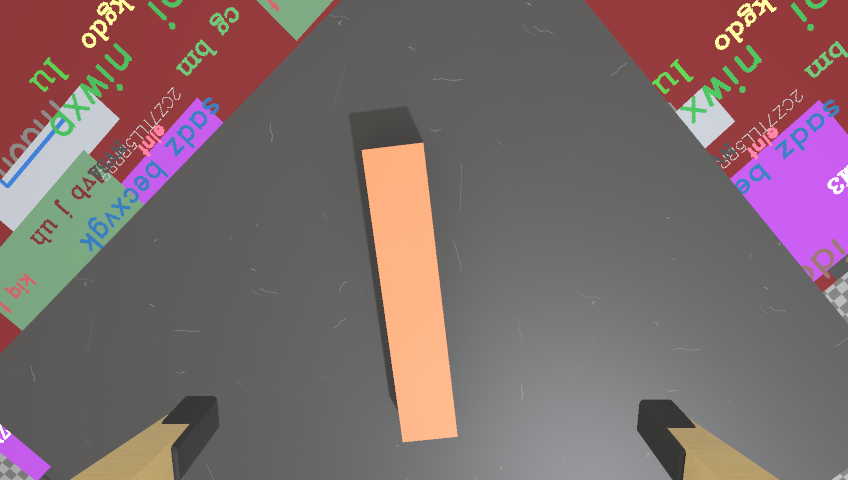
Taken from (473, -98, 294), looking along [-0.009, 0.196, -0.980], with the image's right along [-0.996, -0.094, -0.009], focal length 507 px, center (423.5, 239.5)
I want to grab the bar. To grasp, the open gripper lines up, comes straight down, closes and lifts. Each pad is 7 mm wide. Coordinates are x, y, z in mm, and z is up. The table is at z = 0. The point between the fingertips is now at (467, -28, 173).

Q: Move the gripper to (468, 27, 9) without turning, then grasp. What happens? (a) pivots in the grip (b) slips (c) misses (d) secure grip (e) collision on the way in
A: d
